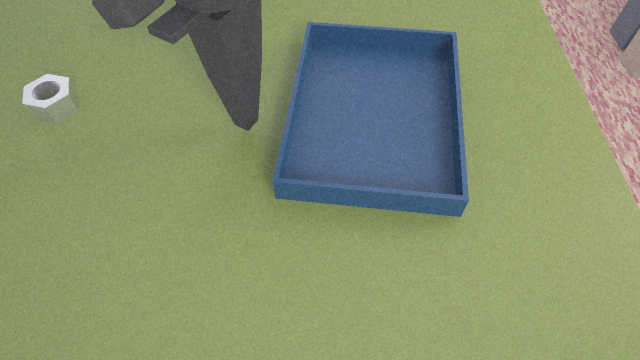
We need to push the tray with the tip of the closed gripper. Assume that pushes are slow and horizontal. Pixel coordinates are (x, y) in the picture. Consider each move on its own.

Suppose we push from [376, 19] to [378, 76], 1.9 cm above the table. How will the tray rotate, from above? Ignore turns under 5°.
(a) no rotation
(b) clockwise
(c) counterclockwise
a

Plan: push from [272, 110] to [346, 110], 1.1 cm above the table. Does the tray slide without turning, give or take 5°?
Yes.

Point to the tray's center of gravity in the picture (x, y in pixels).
[374, 111]

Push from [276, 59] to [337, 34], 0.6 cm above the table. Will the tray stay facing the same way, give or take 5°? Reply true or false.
false

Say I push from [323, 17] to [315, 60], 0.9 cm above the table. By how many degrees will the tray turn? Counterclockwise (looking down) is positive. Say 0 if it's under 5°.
13

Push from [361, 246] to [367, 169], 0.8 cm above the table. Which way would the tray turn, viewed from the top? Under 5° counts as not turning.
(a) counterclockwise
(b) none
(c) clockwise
b

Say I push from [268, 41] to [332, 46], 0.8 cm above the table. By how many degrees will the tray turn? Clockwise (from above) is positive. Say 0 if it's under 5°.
13

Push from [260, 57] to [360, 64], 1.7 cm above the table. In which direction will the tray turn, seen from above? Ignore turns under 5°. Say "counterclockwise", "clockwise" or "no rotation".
clockwise

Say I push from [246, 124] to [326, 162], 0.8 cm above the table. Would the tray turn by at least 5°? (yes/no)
yes

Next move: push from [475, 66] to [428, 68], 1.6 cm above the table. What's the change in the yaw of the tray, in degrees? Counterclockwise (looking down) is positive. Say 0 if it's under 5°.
9

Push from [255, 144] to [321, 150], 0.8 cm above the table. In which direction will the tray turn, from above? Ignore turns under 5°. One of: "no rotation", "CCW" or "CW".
CCW

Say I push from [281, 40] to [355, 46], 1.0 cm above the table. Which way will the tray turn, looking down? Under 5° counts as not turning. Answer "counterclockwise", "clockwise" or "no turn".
clockwise

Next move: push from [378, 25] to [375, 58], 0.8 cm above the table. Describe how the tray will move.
It slides along with almost no turn.

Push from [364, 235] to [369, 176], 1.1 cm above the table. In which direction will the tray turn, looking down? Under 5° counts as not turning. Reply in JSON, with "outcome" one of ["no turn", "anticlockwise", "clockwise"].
{"outcome": "no turn"}

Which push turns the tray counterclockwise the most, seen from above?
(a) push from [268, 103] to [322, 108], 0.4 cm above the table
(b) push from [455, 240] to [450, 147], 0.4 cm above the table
(b)
